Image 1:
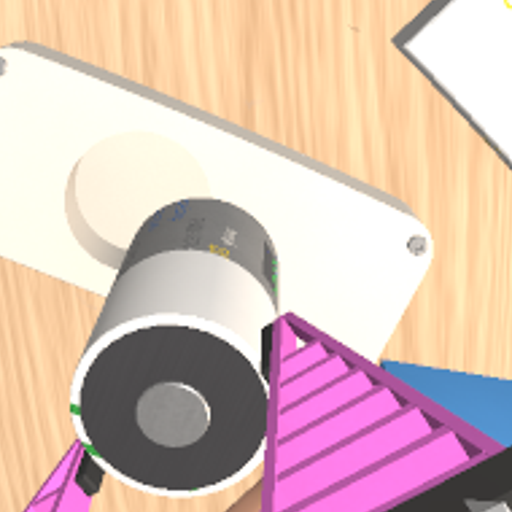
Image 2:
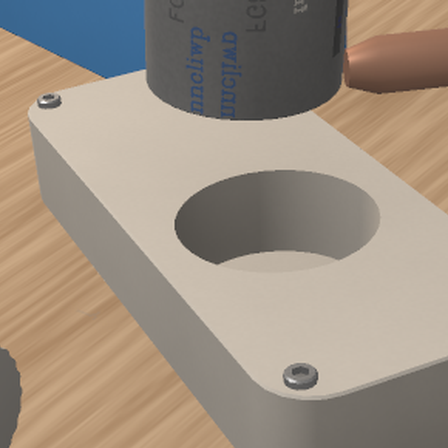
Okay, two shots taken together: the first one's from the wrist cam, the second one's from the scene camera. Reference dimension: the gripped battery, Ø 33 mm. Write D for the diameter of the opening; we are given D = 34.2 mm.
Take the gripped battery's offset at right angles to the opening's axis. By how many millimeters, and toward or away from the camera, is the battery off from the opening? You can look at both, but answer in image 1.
7.5 mm away from the camera.

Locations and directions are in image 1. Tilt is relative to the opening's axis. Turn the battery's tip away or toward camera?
away

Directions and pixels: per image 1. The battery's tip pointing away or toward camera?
toward

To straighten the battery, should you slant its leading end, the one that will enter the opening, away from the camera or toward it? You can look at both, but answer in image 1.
away

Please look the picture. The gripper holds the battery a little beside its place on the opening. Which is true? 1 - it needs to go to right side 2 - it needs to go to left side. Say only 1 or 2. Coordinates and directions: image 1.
2

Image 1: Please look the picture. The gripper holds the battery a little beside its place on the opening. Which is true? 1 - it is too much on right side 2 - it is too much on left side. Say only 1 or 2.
1

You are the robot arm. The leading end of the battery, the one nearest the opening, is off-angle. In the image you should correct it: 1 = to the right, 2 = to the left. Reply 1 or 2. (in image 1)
2
